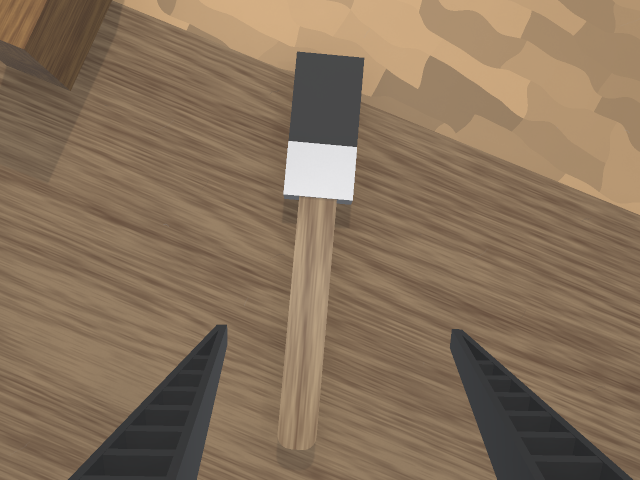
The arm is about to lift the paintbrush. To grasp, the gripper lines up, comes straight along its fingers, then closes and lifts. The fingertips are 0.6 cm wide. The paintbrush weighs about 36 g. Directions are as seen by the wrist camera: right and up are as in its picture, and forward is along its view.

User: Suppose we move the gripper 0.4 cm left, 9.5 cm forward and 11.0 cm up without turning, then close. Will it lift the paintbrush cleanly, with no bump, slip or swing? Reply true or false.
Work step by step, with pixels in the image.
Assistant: Open fingertips: (249, 49) and (395, 53)
Their height above the table: 4.1 cm
Way in: clear.
Between the pads: nothing. They close 3.0 cm short of it.
Answer: false
